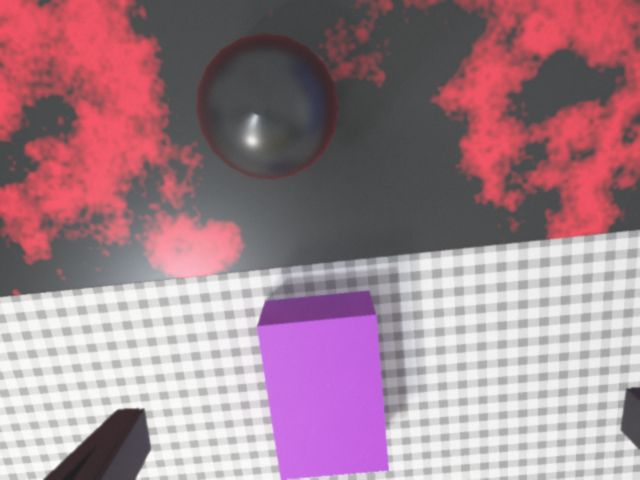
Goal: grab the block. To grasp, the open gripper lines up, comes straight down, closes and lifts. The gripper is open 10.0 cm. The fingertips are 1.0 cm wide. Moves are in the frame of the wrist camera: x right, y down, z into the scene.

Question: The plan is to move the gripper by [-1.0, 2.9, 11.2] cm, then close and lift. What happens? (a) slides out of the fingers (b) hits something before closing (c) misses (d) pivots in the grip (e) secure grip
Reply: e

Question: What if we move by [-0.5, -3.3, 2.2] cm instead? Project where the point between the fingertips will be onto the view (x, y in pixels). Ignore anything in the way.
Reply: [352, 259]
